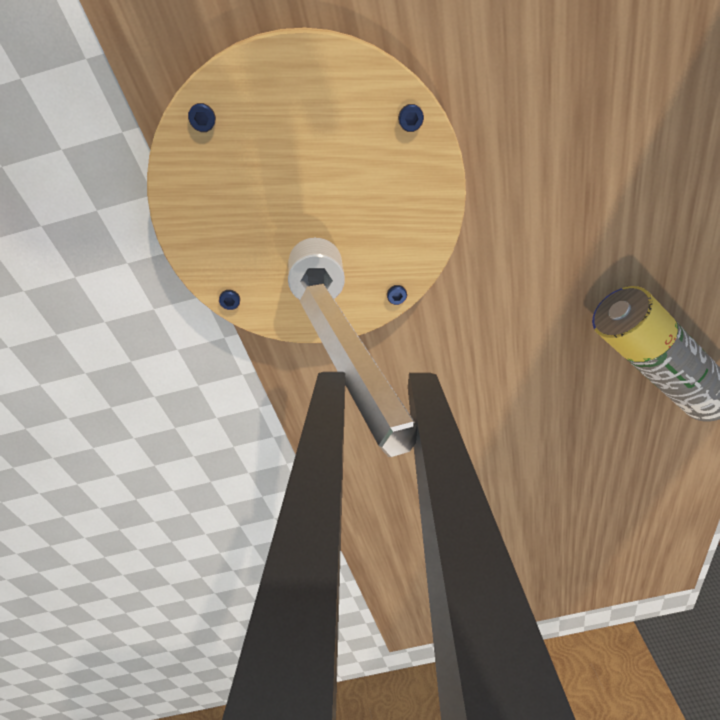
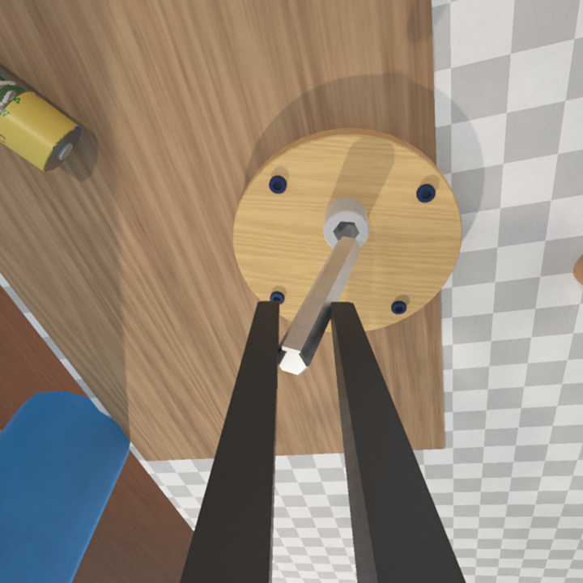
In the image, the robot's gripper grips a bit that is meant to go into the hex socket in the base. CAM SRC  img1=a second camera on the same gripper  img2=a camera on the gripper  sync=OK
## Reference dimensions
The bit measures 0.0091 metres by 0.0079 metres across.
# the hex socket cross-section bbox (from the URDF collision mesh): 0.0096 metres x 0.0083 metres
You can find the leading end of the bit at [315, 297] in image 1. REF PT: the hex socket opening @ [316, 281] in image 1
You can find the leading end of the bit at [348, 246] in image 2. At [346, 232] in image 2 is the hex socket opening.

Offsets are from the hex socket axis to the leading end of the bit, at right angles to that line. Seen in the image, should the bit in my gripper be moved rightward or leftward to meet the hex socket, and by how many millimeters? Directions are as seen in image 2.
Leftward, 0.6 mm
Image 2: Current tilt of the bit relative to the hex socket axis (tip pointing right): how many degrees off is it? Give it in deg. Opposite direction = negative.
15
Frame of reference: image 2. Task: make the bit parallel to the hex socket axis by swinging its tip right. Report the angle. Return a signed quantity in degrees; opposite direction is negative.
-15
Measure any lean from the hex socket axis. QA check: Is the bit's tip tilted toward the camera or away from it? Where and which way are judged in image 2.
The tip is tilted 2° away from the camera.
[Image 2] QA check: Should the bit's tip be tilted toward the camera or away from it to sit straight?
The tip should be tilted 2° toward the camera.
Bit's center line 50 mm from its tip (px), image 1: [387, 418]
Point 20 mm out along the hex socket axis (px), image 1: [318, 318]
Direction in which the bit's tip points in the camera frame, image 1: [-0.35, -0.56, 0.75]
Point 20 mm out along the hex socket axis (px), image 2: [347, 262]
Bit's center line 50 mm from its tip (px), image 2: [299, 343]
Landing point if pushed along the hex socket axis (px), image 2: [348, 233]
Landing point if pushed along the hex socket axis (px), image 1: [314, 280]
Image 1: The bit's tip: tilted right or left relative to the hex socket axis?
Left
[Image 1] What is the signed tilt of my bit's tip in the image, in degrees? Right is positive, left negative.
-15°
